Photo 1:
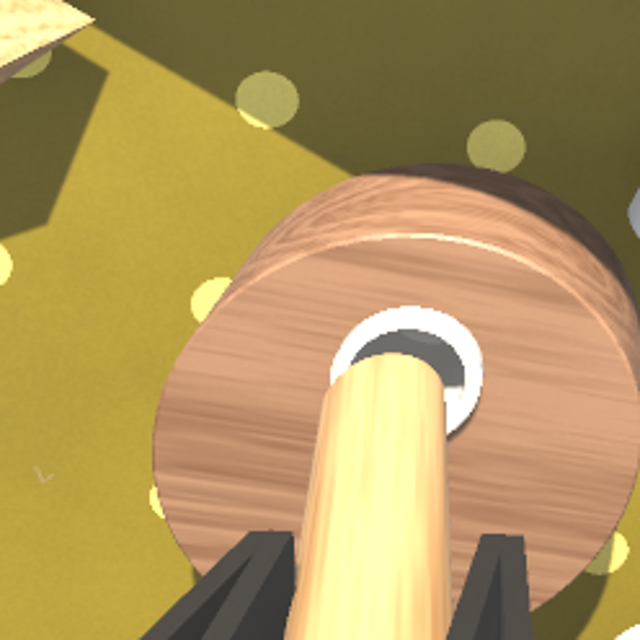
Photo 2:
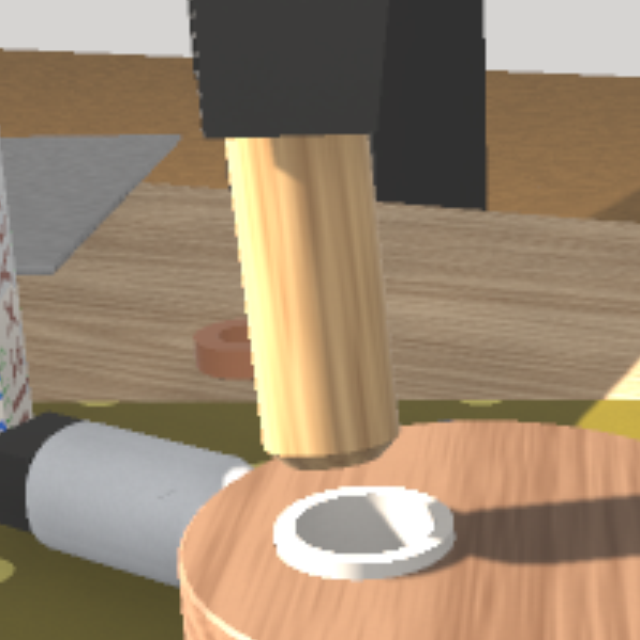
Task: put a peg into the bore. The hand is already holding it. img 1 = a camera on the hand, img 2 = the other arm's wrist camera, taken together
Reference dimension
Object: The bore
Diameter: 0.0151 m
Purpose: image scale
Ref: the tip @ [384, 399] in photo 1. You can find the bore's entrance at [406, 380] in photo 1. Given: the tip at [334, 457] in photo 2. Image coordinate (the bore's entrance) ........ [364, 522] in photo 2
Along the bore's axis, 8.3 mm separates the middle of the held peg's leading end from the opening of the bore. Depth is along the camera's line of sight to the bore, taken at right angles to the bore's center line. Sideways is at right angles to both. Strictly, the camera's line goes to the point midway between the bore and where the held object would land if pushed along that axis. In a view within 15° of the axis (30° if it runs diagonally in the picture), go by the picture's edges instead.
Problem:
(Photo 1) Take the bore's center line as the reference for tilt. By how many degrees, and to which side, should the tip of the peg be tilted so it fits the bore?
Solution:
9° to the right
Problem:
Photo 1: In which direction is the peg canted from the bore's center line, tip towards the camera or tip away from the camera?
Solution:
away
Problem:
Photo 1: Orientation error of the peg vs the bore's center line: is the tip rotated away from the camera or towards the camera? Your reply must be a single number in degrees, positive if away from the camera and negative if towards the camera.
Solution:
6
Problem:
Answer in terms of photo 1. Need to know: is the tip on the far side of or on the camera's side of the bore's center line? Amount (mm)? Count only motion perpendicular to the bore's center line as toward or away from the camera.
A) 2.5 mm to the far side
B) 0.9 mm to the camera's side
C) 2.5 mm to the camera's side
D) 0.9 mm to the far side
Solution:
C
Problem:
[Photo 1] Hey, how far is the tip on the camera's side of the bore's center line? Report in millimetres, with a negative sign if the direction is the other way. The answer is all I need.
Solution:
2.5
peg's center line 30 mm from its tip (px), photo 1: [374, 569]
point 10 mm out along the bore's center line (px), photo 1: [389, 429]
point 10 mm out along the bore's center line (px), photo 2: [360, 436]
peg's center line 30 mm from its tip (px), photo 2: [300, 169]
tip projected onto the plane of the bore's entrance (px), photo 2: [338, 529]
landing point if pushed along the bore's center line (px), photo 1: [398, 361]
